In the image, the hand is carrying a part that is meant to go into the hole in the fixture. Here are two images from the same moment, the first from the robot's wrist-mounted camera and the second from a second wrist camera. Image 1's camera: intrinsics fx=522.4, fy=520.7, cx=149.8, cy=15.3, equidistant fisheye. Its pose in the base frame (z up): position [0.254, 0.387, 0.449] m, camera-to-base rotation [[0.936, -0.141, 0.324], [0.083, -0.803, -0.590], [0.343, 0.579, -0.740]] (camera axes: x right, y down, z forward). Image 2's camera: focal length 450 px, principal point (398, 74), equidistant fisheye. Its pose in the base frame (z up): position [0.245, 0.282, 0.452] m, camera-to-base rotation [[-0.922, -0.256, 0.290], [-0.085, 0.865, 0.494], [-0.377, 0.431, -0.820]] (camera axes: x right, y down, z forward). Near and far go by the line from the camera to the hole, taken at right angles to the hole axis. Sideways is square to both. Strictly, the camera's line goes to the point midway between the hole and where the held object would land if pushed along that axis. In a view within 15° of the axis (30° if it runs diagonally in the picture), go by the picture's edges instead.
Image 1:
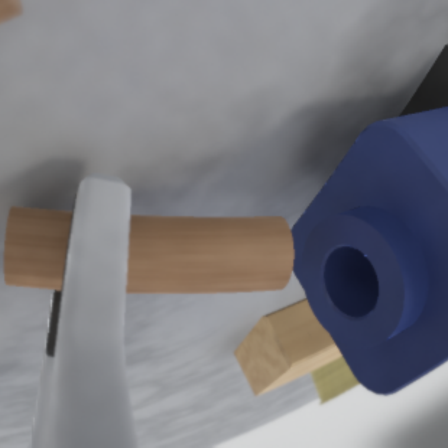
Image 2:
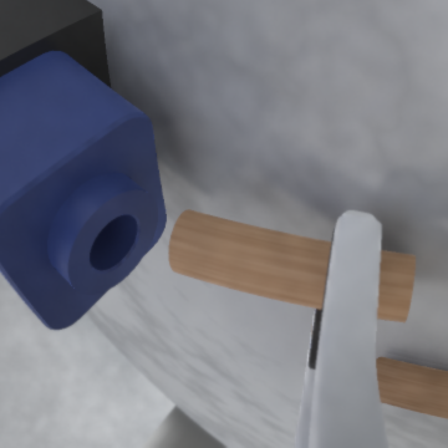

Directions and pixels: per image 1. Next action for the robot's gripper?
Swing the part's back end 14° toward the bottom of the picture and 13° toward the viewer, pivoting on its tip. Shift the part 6.6 mm toward the bottom of the picture and 2.3 mm toward the viewer. Then push it straight in.
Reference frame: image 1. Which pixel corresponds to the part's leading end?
(278, 253)
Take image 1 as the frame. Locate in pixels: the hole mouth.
(348, 283)
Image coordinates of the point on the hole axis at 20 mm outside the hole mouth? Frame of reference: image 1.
(210, 333)
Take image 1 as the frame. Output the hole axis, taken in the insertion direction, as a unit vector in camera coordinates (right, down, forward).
[0.90, 0.01, 0.43]
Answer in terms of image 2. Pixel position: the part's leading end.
(183, 241)
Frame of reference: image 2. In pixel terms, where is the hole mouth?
(115, 244)
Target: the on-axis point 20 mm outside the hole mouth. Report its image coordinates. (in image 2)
(228, 331)
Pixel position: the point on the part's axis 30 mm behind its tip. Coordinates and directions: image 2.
(396, 287)
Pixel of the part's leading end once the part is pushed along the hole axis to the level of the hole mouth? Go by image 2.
(148, 214)
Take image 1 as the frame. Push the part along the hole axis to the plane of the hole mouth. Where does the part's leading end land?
(320, 239)
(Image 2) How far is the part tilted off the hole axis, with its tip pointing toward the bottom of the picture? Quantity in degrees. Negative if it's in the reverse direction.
19
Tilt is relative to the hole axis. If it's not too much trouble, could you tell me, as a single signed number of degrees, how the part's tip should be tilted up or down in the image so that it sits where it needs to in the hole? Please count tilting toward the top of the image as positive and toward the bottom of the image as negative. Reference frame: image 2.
+19°
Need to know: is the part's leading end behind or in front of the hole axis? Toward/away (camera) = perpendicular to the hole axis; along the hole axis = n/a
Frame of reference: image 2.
behind
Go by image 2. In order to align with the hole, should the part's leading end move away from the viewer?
no
